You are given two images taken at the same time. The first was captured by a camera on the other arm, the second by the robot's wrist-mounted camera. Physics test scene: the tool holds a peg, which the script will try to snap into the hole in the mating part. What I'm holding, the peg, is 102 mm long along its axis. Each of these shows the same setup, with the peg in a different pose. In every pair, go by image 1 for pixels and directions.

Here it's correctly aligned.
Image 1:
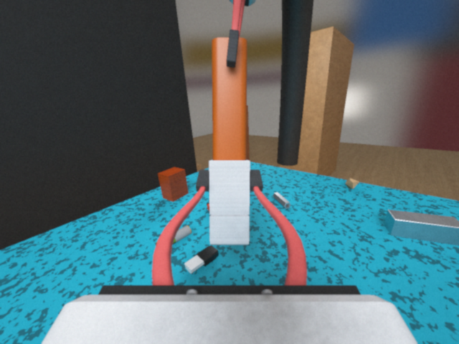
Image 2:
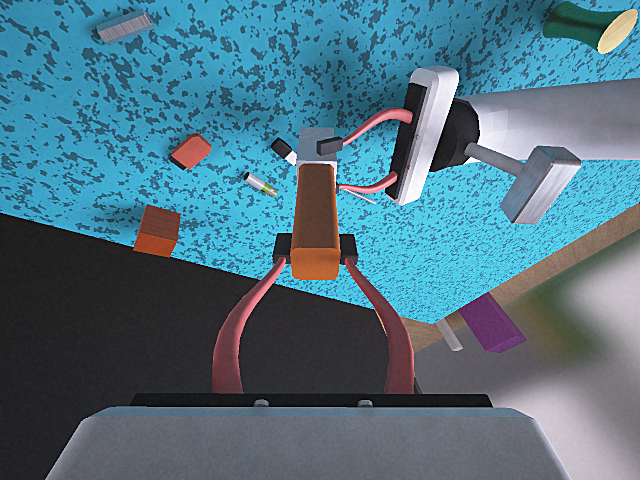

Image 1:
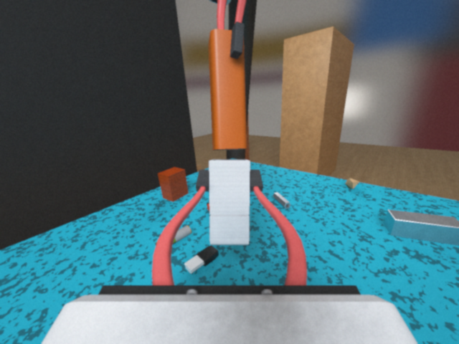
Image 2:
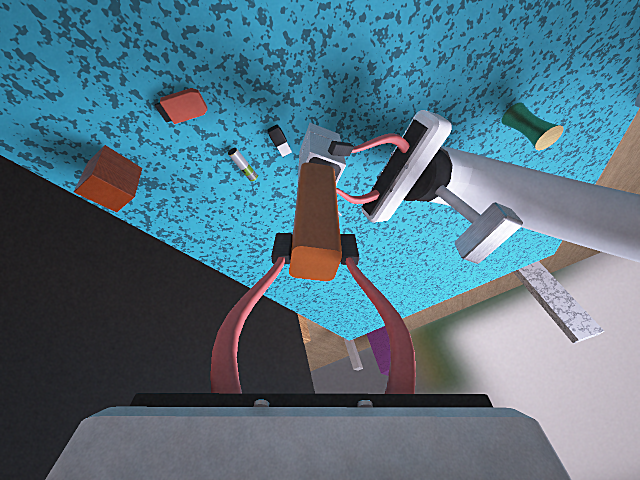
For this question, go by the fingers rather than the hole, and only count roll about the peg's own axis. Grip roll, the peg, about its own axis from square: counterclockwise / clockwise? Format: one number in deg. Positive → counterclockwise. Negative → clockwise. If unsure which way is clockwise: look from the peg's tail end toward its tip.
-9
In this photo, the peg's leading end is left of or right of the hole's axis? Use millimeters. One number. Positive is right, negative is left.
-0.4
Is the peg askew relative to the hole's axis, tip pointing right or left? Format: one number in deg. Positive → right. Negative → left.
2
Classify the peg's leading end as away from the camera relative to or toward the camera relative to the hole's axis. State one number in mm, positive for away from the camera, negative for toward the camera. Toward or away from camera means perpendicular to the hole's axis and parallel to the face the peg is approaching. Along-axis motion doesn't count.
5.3
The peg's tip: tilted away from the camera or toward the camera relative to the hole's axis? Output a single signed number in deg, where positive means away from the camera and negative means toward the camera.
-1
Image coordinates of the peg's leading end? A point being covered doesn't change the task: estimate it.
(229, 149)
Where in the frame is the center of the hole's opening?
(229, 160)
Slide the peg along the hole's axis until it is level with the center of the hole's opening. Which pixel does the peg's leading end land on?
(229, 159)
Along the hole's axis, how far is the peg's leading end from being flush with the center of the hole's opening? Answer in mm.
10.3 mm

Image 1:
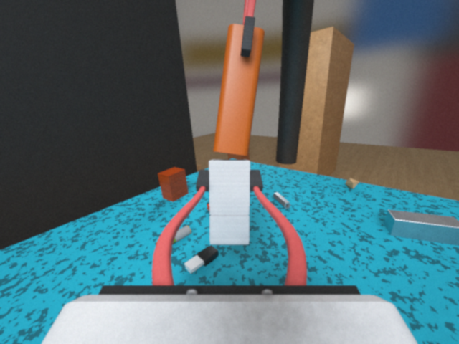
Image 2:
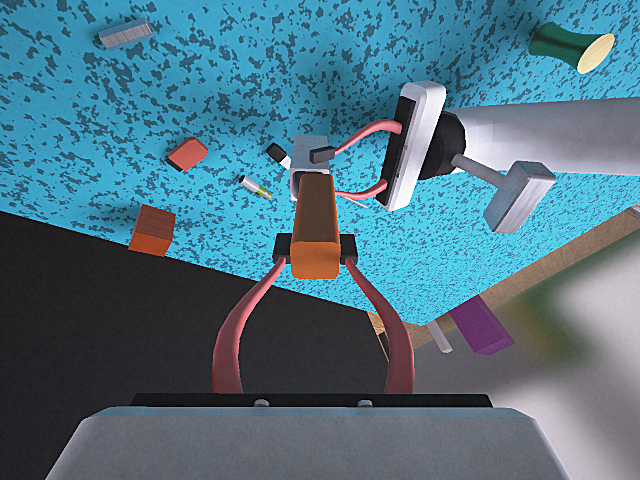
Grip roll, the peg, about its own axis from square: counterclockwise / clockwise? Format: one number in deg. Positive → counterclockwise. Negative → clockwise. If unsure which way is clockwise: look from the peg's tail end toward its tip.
0
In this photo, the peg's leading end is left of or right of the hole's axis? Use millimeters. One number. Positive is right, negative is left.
0.6
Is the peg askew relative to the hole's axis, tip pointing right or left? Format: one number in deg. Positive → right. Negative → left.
-7
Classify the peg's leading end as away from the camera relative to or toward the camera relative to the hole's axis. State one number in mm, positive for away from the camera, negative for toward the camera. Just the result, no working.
-7.6
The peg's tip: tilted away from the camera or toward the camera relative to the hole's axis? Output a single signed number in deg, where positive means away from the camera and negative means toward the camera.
-1
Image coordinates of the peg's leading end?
(230, 153)
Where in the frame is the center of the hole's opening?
(229, 160)
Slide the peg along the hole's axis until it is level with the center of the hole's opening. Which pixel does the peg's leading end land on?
(230, 160)
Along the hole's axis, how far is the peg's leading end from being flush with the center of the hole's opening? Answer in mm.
6.1 mm

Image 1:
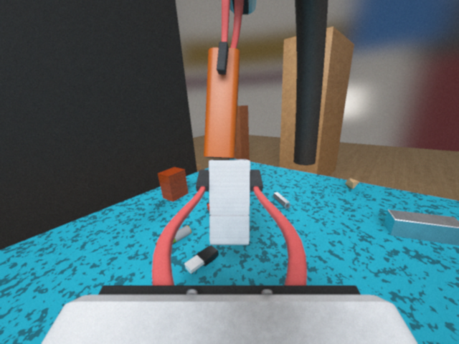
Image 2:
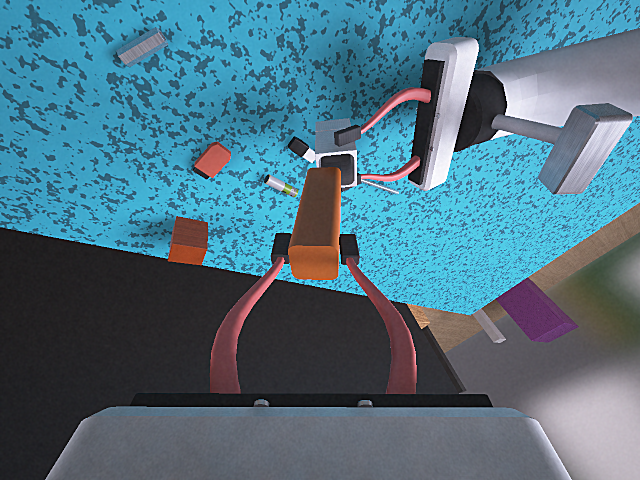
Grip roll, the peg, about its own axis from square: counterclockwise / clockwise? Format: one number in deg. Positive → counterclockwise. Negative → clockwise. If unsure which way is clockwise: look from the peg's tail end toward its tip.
5
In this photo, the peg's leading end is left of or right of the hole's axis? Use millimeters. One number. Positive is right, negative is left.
-9.4
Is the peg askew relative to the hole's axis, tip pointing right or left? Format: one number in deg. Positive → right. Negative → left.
-3
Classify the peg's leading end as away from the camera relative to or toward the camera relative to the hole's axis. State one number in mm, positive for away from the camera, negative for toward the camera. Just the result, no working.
12.5
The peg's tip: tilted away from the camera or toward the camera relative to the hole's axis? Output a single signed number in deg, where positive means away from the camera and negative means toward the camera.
-4
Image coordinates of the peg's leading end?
(220, 157)
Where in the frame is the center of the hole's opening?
(229, 160)
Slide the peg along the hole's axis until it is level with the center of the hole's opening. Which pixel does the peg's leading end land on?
(220, 159)
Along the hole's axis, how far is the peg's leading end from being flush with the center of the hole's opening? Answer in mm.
1.8 mm

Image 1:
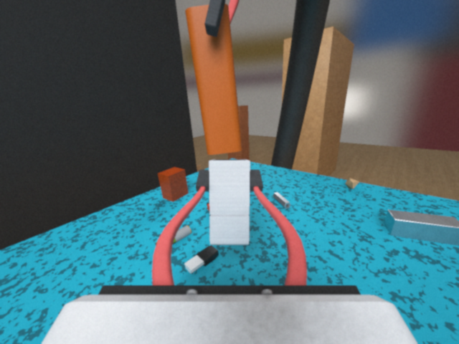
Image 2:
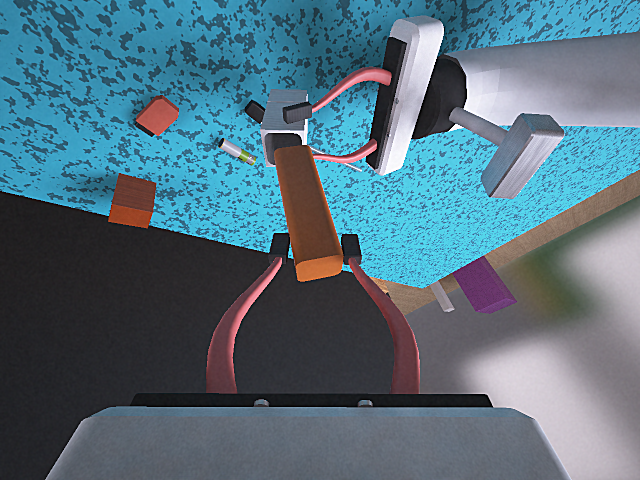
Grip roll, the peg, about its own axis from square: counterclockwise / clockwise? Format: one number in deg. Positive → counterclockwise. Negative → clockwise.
0
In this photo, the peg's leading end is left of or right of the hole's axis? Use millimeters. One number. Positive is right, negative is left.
-4.4
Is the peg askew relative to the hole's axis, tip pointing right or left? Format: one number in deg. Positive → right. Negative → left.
7
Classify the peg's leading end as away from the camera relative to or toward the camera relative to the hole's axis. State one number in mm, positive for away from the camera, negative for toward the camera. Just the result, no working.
-8.2
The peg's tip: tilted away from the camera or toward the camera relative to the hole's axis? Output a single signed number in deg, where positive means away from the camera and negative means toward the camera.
13
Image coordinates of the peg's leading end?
(224, 149)
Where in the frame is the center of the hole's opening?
(229, 160)
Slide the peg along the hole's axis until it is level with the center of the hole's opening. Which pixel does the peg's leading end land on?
(224, 160)
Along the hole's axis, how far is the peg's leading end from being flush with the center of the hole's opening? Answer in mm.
9.8 mm
